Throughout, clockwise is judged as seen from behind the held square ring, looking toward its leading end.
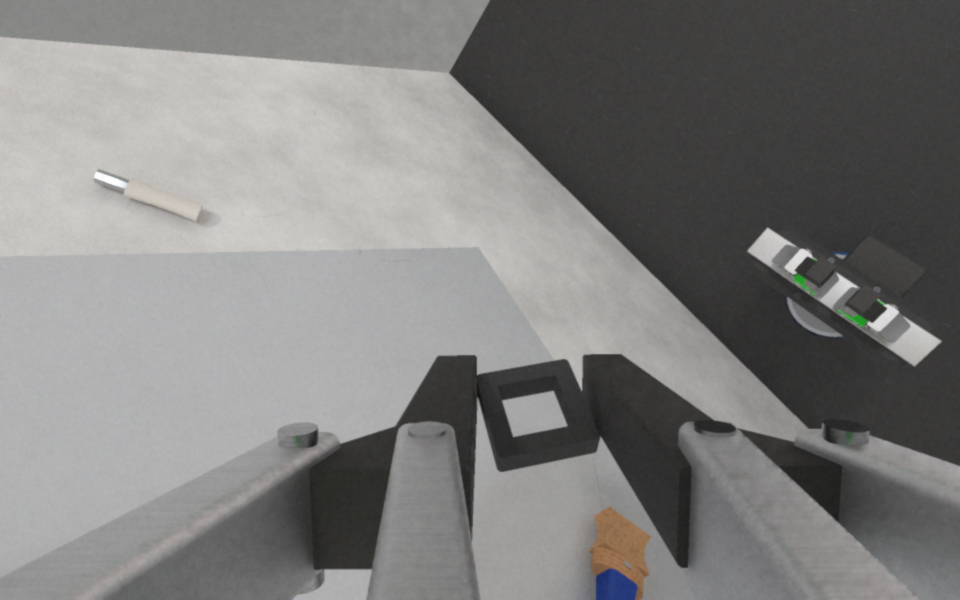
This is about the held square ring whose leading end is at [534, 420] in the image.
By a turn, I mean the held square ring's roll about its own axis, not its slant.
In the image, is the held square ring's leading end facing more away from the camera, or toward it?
away
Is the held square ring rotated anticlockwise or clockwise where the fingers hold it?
anticlockwise
